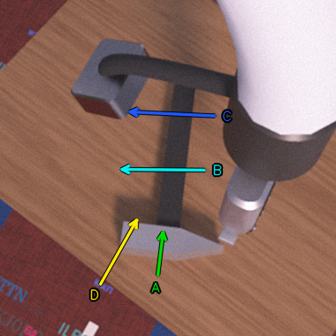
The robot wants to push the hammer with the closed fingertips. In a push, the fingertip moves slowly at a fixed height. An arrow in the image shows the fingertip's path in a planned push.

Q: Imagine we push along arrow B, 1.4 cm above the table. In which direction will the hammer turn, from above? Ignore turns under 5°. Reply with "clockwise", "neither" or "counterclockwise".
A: counterclockwise
